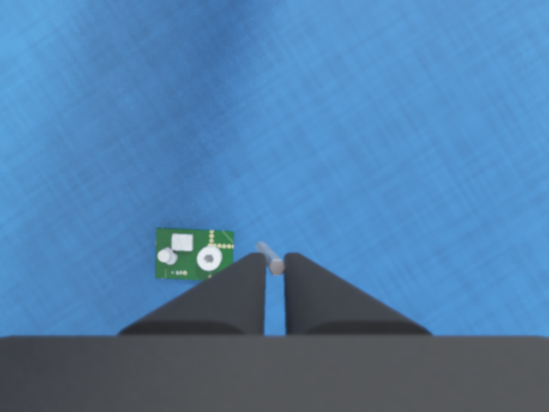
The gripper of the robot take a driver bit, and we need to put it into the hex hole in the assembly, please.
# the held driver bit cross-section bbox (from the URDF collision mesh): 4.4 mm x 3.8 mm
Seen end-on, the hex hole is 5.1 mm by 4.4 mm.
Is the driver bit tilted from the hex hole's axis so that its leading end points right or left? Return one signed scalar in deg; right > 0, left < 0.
-6
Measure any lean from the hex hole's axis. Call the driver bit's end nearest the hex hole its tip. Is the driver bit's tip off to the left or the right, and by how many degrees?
The left, 6°
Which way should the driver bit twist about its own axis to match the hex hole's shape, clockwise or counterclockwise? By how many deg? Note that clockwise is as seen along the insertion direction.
clockwise, 2 degrees
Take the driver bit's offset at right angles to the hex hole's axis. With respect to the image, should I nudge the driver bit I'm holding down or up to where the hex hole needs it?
down
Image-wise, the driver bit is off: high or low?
High
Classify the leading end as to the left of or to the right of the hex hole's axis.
right
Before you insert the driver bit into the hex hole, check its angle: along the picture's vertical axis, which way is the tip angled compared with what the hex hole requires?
Down
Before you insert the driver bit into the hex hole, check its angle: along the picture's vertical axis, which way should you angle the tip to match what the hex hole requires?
Up
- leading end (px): (260, 246)
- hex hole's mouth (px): (208, 259)
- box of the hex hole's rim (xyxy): [203, 254, 213, 264]
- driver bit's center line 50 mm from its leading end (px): (270, 258)
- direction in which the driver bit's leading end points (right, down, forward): [-0.08, 0.01, 1.00]
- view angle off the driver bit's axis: 5 degrees
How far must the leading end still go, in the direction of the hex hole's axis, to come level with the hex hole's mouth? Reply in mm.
Can't tell exactly from nearly end-on: about 28 to 51 mm. A side view would help.
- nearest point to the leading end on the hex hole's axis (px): (195, 274)
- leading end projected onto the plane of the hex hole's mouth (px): (264, 235)
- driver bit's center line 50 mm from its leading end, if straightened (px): (251, 273)
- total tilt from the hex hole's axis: 8 degrees
